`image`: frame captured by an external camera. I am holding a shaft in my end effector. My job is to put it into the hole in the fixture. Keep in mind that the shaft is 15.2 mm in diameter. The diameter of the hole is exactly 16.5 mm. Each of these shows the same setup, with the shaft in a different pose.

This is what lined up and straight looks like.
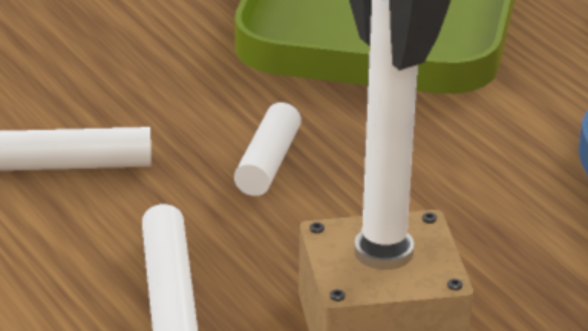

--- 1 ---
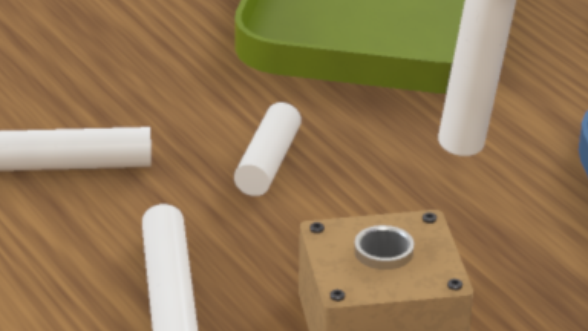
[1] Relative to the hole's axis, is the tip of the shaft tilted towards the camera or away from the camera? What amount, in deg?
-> away, 9 degrees

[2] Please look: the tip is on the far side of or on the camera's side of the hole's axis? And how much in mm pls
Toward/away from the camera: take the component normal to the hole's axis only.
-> far side, 6.0 mm

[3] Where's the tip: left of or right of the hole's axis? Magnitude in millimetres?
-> right, 23.4 mm
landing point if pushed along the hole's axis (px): (454, 236)

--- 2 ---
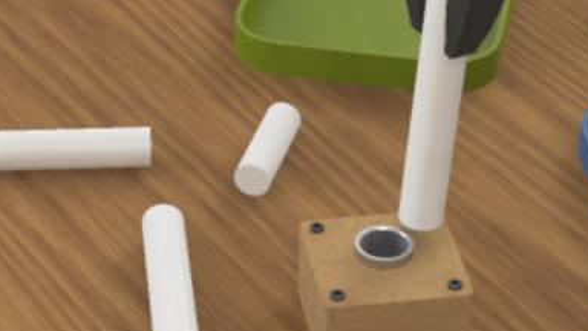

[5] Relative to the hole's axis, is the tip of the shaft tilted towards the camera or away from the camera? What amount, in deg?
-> towards, 1 degree

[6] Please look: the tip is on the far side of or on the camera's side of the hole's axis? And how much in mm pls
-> far side, 13.5 mm

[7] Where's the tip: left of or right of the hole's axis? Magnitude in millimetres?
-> right, 11.8 mm
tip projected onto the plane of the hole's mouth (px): (420, 221)

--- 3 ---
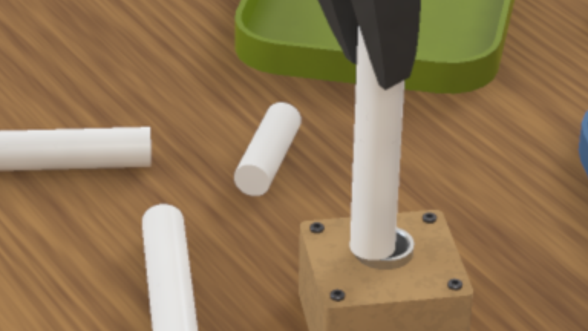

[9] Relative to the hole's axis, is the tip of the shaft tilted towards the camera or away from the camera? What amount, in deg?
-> 0 degrees

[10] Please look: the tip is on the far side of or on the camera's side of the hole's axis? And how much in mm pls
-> camera's side, 2.6 mm

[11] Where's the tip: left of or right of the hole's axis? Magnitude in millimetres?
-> left, 3.9 mm
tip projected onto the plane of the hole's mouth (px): (372, 246)

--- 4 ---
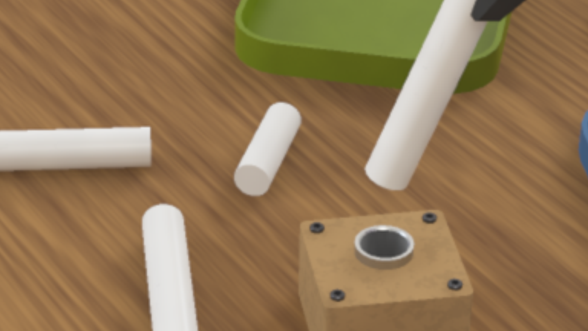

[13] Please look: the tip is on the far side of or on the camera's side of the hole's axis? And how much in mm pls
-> far side, 4.9 mm

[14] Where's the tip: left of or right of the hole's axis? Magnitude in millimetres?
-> left, 0.4 mm
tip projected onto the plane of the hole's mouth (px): (383, 234)

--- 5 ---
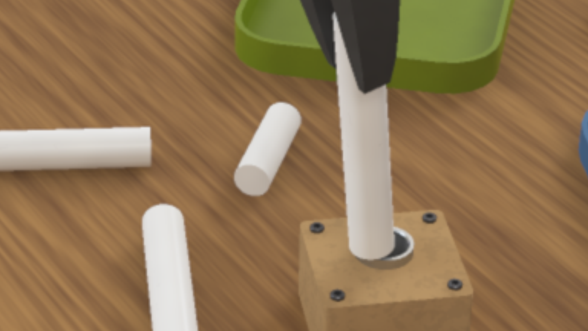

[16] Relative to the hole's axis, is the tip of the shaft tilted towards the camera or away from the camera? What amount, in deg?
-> away, 3 degrees

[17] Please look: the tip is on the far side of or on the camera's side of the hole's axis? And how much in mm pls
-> camera's side, 3.0 mm

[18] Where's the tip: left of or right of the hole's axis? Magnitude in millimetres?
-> left, 4.2 mm
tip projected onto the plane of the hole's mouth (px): (371, 247)

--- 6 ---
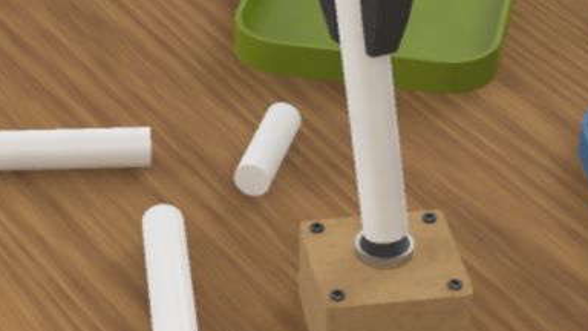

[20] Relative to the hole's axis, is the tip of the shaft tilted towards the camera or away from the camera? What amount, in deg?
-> towards, 4 degrees

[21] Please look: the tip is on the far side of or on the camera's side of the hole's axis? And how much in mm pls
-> far side, 1.6 mm

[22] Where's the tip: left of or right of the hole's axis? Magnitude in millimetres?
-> right, 0.4 mm
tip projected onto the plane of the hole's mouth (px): (385, 240)

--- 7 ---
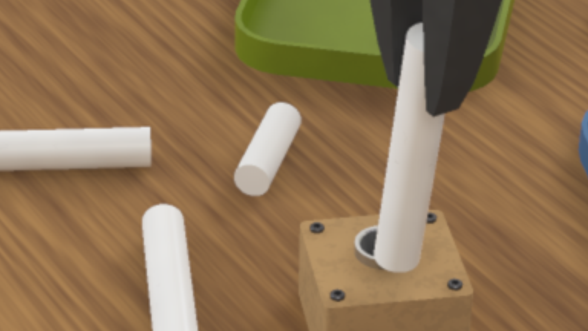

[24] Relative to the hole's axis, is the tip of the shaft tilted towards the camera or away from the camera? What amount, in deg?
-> away, 7 degrees

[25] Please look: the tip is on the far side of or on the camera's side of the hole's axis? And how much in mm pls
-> camera's side, 13.8 mm

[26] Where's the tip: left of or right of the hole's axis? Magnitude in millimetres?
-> right, 4.5 mm
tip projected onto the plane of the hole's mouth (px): (396, 267)
